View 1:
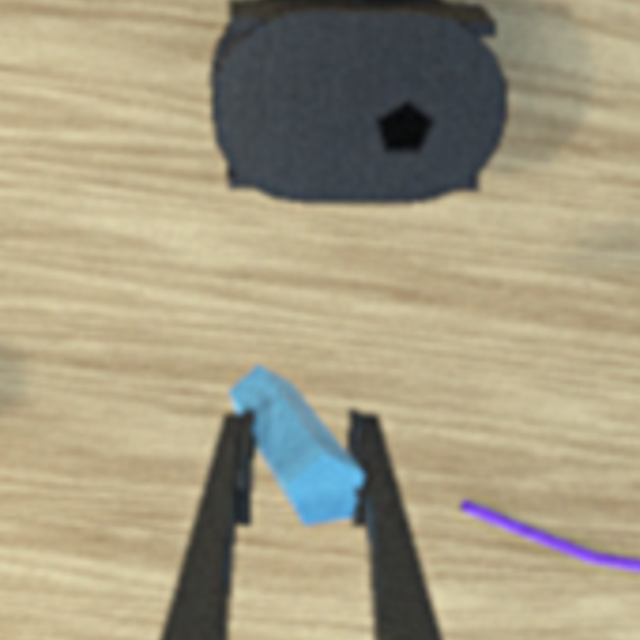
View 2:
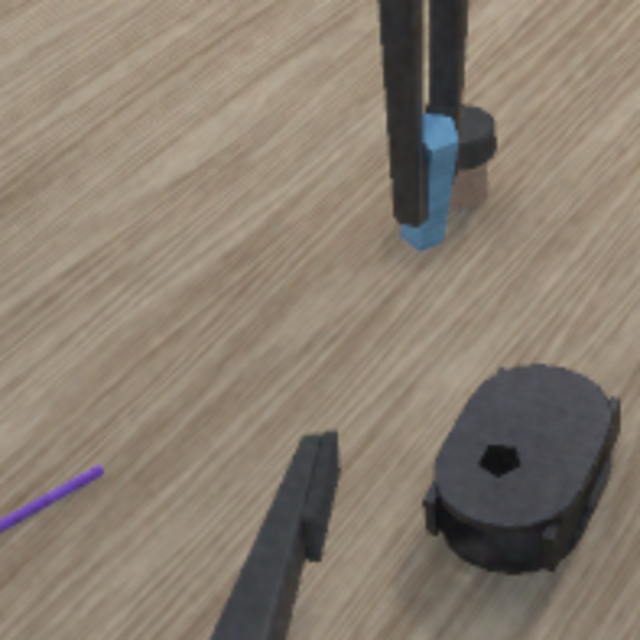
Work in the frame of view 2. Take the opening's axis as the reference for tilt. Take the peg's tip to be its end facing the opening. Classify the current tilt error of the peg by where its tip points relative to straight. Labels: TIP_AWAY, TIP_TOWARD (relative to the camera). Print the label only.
TIP_AWAY
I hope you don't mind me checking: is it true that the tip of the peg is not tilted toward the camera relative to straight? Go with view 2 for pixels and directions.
Yes
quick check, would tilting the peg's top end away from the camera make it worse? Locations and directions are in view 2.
no
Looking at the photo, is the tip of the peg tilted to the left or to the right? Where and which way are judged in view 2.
To the left.
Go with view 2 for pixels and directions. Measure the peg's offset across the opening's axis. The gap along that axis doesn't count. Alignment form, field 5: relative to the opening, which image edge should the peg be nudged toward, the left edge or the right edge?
Right edge
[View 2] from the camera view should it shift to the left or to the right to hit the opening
to the right
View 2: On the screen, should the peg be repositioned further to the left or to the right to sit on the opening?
It should be repositioned further to the right.
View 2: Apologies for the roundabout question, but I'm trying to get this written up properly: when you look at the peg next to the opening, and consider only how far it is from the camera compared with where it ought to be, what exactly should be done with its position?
Move it closer to the camera
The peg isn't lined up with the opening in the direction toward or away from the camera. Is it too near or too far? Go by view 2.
Too far
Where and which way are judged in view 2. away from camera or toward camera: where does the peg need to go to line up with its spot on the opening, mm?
toward camera, 41.0 mm
